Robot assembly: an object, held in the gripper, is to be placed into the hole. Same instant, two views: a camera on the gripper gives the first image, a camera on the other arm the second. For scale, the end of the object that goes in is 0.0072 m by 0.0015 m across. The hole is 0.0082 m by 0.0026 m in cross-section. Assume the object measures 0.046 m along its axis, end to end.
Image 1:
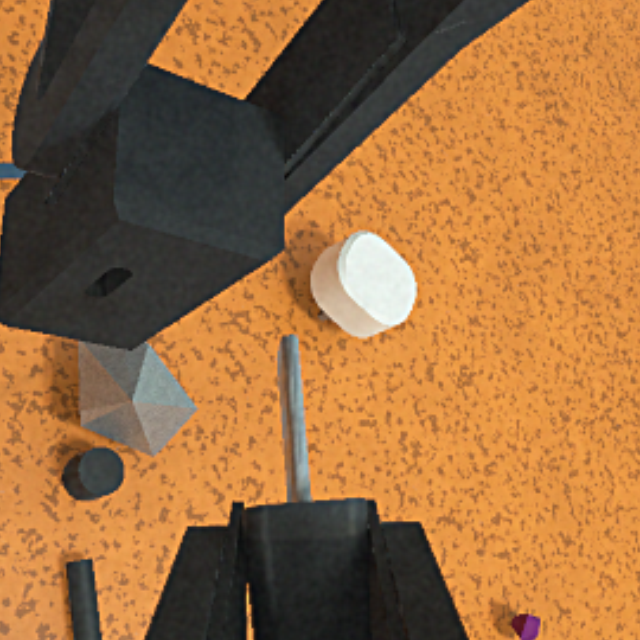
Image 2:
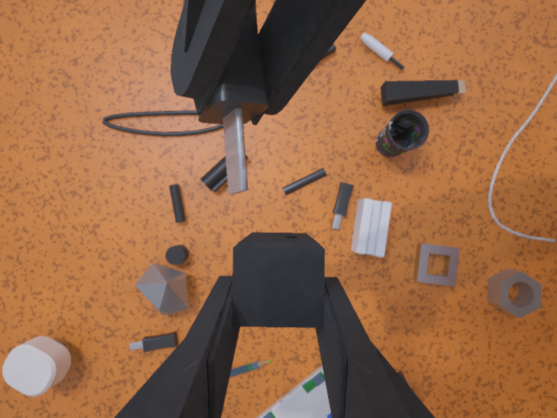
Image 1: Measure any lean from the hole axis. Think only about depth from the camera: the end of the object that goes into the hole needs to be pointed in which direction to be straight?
Away from the camera
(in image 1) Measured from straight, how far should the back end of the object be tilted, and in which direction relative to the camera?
3.2°, toward the camera
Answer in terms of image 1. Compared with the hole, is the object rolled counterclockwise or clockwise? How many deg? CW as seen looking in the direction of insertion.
counterclockwise, 29.9°
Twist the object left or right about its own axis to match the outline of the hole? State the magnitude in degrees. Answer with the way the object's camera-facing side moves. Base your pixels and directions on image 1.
right, 29.9°
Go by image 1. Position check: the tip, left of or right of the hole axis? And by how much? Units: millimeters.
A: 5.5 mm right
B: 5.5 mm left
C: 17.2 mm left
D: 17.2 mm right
D
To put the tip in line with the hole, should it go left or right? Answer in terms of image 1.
left
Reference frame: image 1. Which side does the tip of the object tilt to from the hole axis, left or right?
left
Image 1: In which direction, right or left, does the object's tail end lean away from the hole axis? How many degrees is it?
right, 4.3°
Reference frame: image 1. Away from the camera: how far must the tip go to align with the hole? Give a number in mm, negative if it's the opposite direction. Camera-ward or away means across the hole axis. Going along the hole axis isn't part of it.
9.2
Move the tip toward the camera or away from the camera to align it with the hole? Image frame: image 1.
away
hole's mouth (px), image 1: (108, 283)
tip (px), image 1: (286, 345)
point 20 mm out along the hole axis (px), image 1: (94, 478)
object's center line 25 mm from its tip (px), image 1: (309, 633)
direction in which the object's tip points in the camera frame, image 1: [-0.09, -0.95, 0.29]
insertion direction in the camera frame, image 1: [-0.02, -0.93, 0.35]
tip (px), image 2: (238, 192)
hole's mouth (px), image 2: (291, 237)
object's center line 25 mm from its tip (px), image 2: (228, 62)
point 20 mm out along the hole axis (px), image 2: (292, 152)
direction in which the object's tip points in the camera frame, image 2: [0.08, 1.00, -0.02]
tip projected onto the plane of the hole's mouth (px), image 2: (237, 242)
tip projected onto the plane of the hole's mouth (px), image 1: (286, 251)
